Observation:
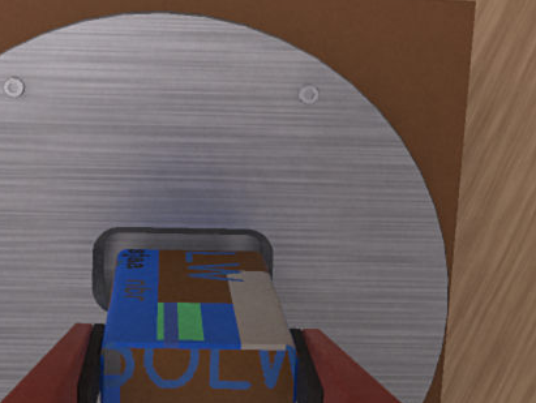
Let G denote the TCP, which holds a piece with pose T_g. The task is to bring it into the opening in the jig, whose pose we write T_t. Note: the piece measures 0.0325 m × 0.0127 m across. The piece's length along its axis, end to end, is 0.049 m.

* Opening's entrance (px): (182, 272)
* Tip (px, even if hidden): (190, 276)
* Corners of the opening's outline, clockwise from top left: (101, 235), (265, 237), (262, 308), (100, 306)
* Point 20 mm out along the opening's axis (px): (185, 306)
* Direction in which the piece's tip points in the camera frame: [-0.02, -0.18, 0.98]
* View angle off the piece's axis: 20°
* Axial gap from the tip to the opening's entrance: 3 mm
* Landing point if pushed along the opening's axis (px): (189, 272)
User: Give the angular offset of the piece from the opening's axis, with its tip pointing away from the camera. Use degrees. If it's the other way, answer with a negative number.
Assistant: 0
